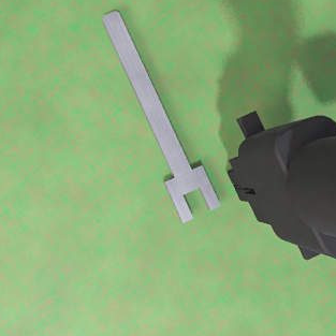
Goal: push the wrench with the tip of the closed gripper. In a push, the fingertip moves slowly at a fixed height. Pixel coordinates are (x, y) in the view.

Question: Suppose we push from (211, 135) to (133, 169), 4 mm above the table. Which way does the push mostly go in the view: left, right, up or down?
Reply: left

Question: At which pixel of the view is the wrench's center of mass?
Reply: (157, 120)

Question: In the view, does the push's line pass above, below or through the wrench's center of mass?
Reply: Below it

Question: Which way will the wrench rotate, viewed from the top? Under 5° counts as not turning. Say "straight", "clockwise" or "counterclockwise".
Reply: clockwise
